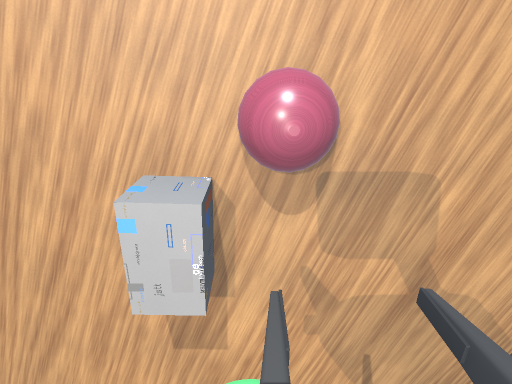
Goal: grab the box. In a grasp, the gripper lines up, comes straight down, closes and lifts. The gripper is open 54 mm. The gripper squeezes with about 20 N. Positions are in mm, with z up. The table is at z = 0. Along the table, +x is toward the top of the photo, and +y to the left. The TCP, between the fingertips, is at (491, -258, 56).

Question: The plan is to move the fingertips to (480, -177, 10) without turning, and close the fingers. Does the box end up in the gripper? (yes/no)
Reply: yes

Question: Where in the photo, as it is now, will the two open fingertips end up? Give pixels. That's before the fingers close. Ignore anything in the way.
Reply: (127, 254) and (224, 253)

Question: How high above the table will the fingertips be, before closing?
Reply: 10 mm

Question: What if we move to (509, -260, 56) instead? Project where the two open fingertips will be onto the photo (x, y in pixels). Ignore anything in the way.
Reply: (286, 258) and (431, 256)

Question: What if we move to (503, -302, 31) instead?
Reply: (372, 235) and (488, 233)

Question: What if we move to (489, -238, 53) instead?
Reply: (230, 296) and (362, 294)

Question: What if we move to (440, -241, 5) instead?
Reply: (243, 301) and (329, 300)
